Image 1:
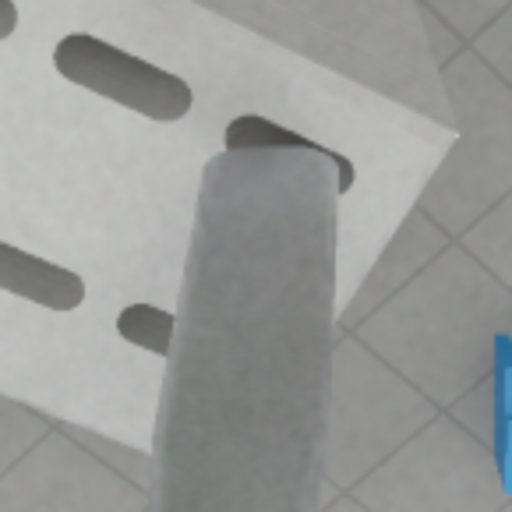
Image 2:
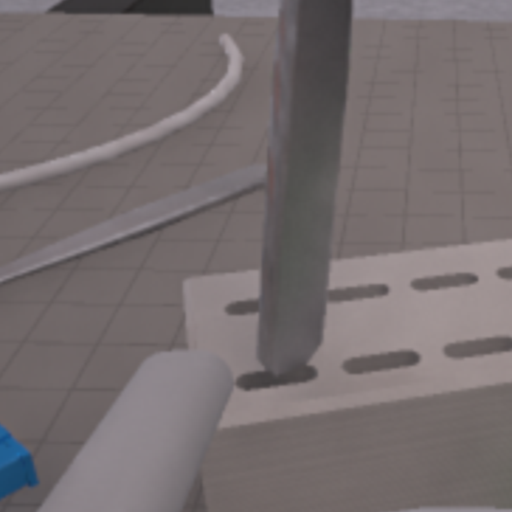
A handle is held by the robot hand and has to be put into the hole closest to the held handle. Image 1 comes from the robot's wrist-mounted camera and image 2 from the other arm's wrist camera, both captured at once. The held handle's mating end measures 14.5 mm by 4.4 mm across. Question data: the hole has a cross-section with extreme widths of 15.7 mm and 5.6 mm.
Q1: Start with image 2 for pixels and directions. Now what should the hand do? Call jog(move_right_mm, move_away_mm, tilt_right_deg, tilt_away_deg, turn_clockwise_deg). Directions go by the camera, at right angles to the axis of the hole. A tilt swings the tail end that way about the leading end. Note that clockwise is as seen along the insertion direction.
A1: jog(-2.4, -0.1, -7, 0, 30)
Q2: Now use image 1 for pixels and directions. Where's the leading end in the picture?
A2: (272, 157)
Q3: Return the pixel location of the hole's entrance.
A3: (289, 157)
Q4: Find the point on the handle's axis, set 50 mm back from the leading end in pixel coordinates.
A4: (246, 385)
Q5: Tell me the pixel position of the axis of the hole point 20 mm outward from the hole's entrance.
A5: (304, 246)
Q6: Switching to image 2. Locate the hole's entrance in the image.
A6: (277, 377)
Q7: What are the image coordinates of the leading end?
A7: (289, 365)
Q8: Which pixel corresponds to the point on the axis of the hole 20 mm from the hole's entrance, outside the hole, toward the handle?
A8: (268, 287)
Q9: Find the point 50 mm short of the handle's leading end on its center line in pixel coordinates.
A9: (308, 114)
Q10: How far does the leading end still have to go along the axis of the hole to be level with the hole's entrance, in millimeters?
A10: 2 mm
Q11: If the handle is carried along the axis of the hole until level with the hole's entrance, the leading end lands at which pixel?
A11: (289, 375)
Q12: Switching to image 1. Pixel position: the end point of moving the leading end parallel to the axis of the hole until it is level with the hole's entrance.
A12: (271, 147)
